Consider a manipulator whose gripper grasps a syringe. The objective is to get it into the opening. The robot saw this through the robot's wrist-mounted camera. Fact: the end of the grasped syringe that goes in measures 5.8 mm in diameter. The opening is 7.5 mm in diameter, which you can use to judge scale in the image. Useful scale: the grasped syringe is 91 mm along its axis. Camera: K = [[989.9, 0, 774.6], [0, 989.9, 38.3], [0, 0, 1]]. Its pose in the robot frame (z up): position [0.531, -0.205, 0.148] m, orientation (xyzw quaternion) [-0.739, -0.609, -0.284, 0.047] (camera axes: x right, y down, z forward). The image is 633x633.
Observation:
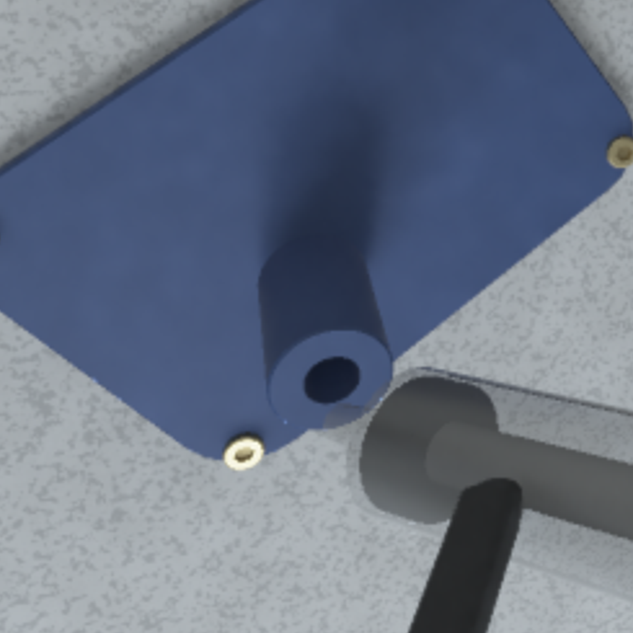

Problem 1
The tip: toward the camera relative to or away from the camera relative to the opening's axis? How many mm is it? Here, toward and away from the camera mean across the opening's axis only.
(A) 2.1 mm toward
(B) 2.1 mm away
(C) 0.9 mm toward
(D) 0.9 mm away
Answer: C
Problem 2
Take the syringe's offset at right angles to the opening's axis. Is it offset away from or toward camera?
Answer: Toward
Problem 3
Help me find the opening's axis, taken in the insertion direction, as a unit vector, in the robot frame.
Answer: [0.00, 0.00, -1.00]
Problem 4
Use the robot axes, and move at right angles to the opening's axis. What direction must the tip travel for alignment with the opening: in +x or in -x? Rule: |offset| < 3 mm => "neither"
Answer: neither
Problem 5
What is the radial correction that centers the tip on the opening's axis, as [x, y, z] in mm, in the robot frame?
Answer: [1.0, 0.1, 0.0]
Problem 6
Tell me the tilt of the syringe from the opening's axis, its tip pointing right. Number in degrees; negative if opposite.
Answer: -32.7
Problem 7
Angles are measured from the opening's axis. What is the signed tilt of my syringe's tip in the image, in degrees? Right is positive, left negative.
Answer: -32.7°
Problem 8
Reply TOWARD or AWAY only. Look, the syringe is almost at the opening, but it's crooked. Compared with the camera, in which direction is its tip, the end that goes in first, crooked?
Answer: AWAY
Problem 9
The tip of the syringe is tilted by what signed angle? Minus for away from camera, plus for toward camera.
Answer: -11.5°
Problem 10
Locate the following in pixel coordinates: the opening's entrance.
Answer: (332, 380)
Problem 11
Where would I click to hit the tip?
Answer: (338, 422)
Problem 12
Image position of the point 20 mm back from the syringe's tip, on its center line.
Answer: (445, 451)
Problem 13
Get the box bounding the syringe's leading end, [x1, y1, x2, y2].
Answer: [323, 403, 353, 441]
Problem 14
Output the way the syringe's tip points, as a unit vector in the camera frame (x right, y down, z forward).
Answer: [-0.87, 0.02, 0.50]
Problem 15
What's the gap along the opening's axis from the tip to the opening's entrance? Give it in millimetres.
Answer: 11.1 mm
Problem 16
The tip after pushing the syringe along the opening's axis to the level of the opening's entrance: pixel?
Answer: (330, 375)
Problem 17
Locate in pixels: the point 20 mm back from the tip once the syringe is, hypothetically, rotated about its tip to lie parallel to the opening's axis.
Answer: (357, 527)
